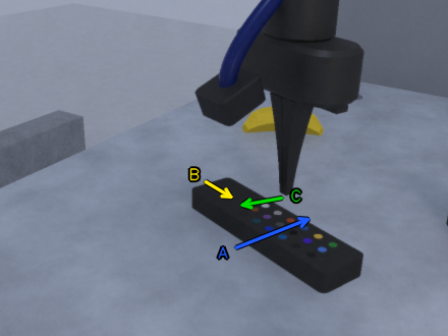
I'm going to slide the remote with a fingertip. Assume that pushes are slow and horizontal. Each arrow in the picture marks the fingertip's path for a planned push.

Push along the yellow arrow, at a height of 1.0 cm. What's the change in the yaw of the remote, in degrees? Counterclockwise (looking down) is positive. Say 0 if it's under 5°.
0
